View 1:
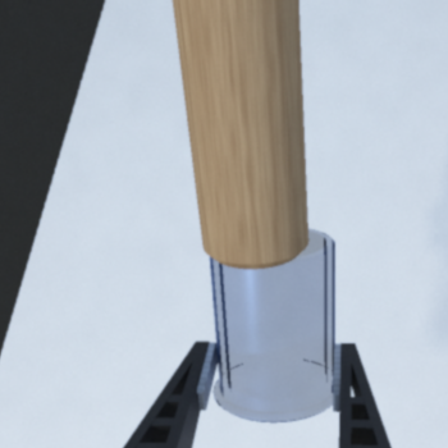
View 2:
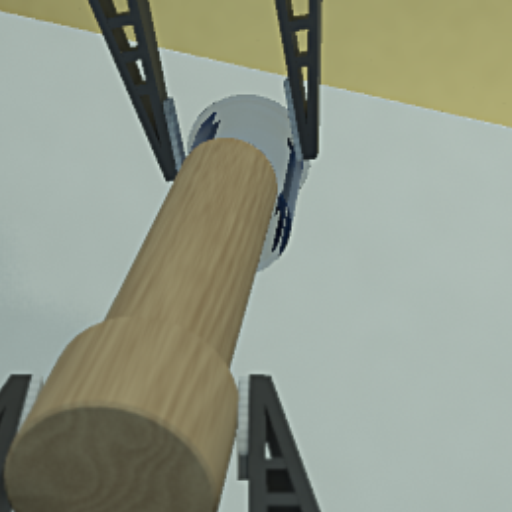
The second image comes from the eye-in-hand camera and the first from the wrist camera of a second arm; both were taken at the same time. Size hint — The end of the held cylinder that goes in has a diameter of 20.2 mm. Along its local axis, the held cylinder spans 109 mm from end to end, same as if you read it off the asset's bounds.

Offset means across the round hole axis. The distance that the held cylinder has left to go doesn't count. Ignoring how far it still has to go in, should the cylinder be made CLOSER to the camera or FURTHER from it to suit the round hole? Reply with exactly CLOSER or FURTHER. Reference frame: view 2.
FURTHER

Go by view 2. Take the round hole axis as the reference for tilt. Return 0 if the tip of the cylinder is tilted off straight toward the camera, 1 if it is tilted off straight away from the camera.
1

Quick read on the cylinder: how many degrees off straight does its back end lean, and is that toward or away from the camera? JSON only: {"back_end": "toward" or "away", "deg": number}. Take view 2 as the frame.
{"back_end": "toward", "deg": 5}

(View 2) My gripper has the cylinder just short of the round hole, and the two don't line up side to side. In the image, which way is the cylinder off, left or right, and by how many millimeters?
Left, 2 mm

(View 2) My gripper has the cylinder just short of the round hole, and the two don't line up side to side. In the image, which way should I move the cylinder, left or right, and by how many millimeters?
Right, 2 mm
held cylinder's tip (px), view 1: (256, 251)
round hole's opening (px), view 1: (272, 242)
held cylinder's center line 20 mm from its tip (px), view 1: (248, 145)
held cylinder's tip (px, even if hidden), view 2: (228, 183)
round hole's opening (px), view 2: (229, 223)
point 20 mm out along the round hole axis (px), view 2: (216, 271)
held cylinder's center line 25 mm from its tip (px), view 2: (210, 231)
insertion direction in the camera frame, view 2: [0.13, -0.61, 0.78]
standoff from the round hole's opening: 1 mm
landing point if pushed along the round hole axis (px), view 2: (229, 181)
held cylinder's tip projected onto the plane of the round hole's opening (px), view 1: (257, 256)
